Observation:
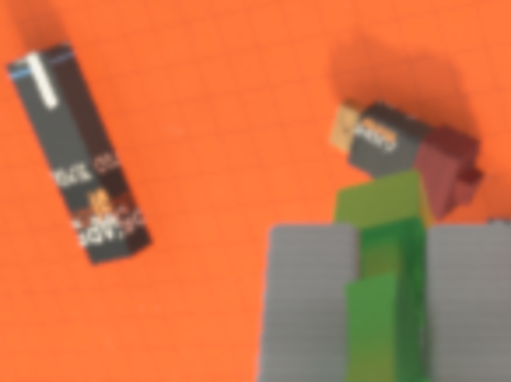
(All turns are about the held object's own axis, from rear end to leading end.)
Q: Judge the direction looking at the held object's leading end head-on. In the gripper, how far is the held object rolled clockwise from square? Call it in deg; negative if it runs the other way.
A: 15
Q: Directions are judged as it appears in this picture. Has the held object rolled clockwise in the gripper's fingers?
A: No
